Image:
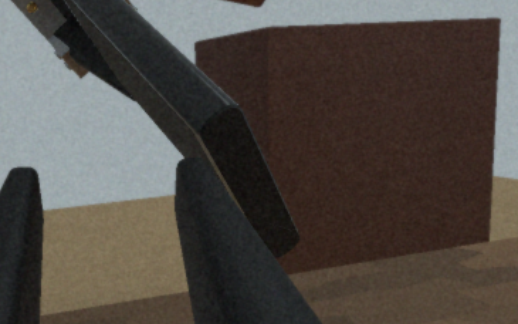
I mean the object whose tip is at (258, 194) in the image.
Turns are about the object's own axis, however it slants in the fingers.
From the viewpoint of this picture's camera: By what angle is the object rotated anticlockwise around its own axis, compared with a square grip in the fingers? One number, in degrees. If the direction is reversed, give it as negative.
-4.8
